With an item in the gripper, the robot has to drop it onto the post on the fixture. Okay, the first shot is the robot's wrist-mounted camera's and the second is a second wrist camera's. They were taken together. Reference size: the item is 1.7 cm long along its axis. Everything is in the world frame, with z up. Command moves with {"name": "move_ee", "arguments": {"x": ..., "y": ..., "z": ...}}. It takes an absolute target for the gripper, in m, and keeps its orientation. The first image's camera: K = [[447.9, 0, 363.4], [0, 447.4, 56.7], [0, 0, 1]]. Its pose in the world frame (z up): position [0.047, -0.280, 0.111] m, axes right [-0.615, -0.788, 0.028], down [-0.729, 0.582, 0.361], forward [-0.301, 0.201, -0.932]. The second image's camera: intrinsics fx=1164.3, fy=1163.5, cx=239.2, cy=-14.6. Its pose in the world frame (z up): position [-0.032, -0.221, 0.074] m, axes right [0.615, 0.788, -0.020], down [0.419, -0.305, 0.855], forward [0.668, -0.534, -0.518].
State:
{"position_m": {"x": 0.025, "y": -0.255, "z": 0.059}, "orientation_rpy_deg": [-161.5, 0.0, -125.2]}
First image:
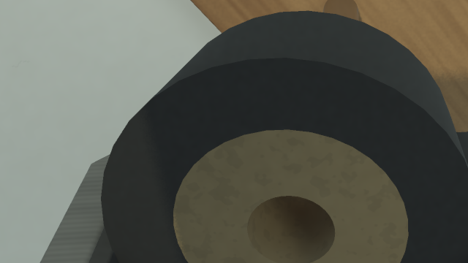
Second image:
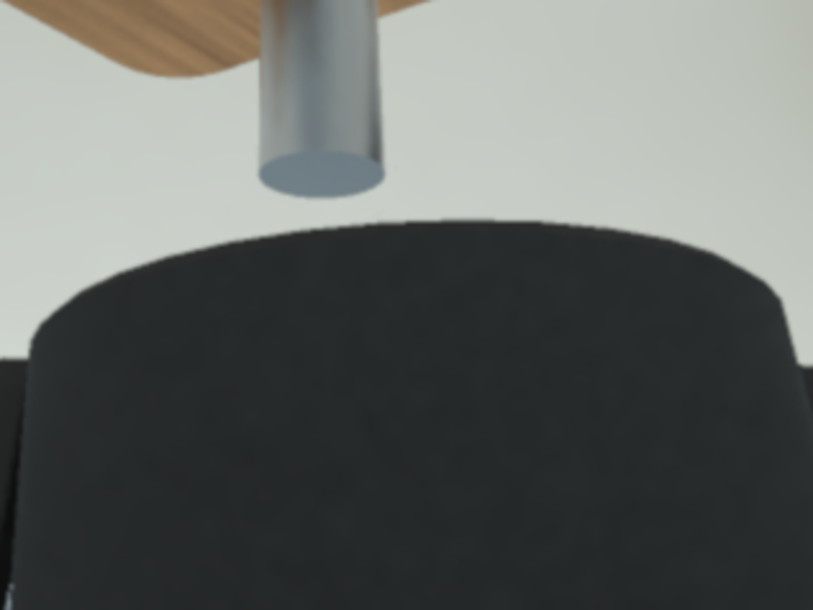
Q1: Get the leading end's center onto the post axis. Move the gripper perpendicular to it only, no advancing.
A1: {"name": "move_ee", "arguments": {"x": 0.028, "y": -0.262, "z": 0.059}}
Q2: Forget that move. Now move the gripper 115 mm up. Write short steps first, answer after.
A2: Now at {"x": 0.025, "y": -0.255, "z": 0.059}
Move by {"x": 0.000, "y": 0.000, "z": 0.115}
x: 0.025 + 0.000 = 0.025
y: -0.255 + 0.000 = -0.255
z: 0.059 + 0.115 = 0.174
So: {"name": "move_ee", "arguments": {"x": 0.025, "y": -0.255, "z": 0.174}}
